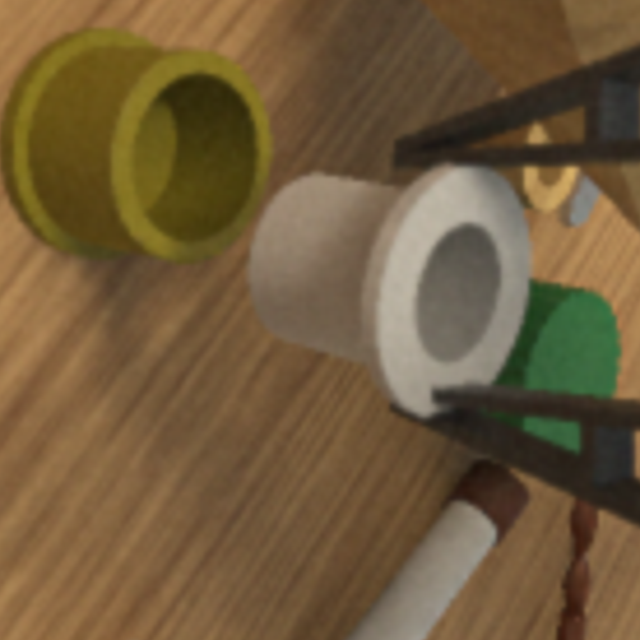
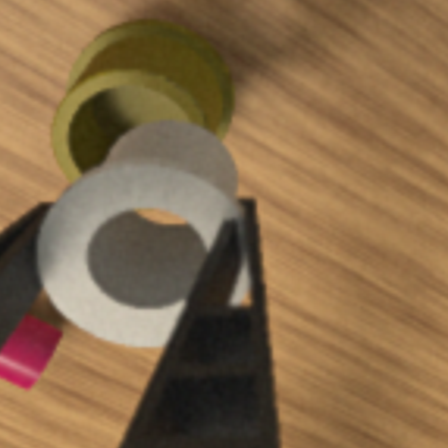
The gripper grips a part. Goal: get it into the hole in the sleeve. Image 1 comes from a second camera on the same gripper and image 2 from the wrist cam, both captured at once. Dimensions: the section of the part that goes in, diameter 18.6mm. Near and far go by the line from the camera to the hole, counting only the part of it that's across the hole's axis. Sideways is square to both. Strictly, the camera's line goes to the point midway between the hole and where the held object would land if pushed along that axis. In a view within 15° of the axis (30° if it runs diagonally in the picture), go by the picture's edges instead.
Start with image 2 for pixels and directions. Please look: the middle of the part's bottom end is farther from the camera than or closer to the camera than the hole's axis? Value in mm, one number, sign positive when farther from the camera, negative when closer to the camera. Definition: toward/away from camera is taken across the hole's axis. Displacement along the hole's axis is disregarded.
-5.8

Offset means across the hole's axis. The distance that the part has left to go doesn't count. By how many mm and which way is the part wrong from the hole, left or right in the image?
7.3 mm right

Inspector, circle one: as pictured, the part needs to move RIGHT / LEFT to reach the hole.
Left
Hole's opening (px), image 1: (198, 158)
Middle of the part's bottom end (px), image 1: (309, 258)
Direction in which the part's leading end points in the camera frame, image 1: [-0.71, -0.18, 0.69]
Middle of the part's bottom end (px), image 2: (171, 180)
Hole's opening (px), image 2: (132, 143)
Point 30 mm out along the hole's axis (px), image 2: (84, 247)
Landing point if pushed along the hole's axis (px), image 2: (189, 128)
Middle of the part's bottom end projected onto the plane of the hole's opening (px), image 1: (201, 236)
